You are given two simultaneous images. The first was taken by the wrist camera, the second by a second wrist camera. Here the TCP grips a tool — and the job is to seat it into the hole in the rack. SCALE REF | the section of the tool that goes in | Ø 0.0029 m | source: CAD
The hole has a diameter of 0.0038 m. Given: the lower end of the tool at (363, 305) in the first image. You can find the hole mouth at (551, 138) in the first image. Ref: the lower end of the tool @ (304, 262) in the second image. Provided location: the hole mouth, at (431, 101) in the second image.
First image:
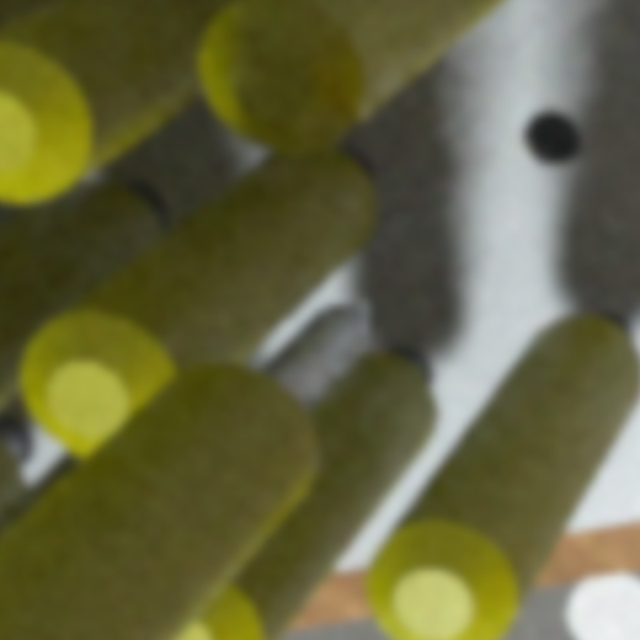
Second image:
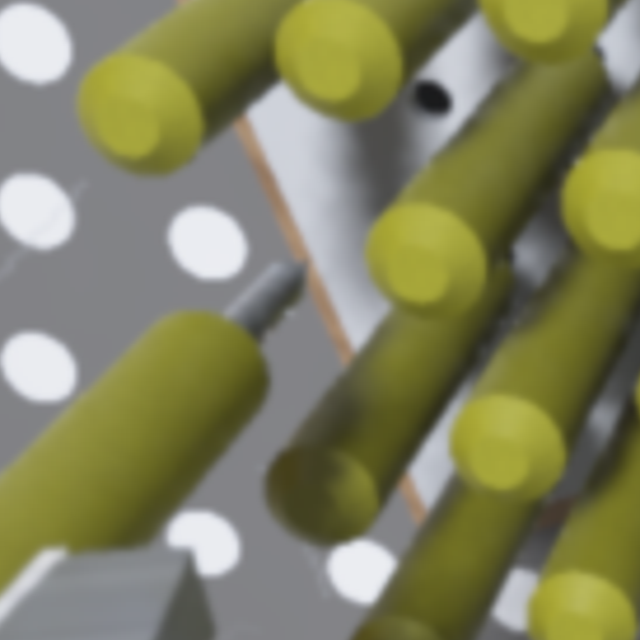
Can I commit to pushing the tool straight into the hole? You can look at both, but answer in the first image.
Not yet. Swing the tool's back end 2.4° right and 2.2° up in the image, pivoting on its leading end. Move the tool 2 mm right. Then guide it straight in.
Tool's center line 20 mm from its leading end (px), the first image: (239, 434)
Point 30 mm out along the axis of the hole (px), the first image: (445, 254)
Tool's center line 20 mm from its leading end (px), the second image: (209, 366)
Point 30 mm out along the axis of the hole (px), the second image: (318, 223)
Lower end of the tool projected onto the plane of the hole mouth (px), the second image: (455, 94)
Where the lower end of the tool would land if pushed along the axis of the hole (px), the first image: (518, 143)
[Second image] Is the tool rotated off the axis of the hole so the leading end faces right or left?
Left
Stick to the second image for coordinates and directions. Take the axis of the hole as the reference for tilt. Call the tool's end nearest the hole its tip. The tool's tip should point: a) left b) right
b
